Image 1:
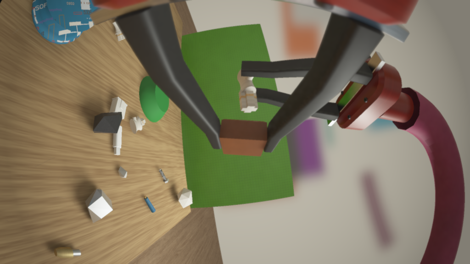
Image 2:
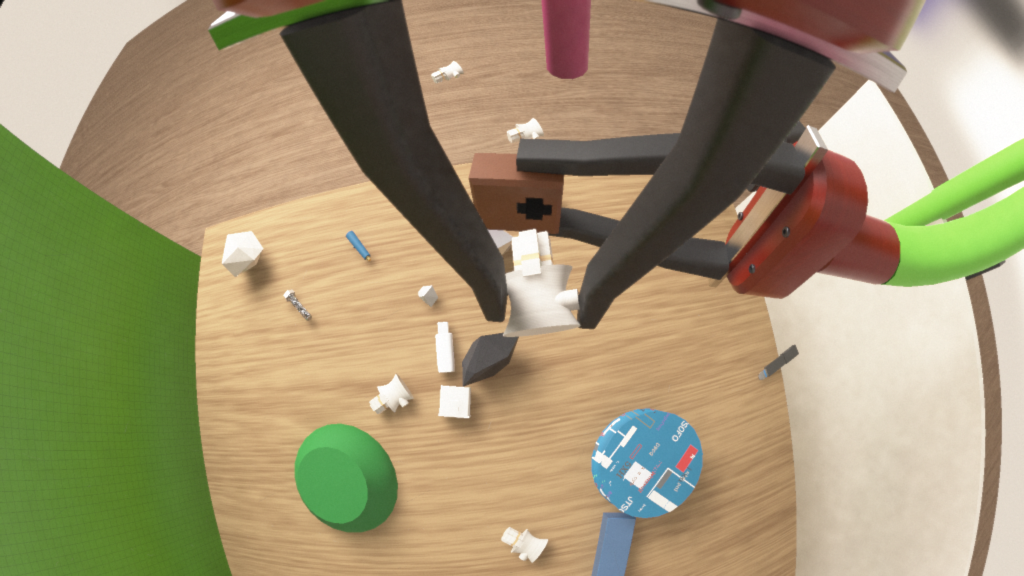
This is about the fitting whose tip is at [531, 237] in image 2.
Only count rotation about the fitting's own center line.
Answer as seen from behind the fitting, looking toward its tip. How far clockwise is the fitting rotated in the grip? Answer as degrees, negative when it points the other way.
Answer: -12
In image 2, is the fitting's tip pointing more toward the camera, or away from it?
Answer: Away
